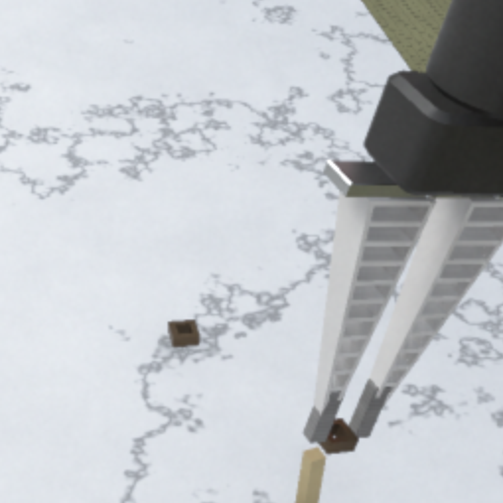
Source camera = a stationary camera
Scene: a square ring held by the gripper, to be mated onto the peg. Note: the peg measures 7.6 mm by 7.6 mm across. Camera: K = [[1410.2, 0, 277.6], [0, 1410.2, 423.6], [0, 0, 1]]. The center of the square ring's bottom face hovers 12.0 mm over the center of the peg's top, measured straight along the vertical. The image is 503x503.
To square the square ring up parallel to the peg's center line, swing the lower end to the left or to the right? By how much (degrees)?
right, 11°
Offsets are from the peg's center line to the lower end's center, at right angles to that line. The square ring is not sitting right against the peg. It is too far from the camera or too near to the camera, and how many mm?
Too near to the camera, by 3.6 mm.
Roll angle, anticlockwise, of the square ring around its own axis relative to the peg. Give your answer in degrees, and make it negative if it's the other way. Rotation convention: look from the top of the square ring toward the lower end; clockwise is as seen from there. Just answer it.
0
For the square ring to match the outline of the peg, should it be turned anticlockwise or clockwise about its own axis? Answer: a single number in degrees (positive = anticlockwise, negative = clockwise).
0
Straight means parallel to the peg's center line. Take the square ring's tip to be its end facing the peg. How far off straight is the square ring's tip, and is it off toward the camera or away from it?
7°, toward the camera
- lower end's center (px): [332, 442]
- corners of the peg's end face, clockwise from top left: [303, 451], [317, 446], [326, 457], [311, 462]
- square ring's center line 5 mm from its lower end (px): [335, 433]
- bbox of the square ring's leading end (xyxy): [309, 429, 354, 455]
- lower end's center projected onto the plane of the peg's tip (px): [328, 462]
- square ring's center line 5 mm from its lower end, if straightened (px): [333, 433]
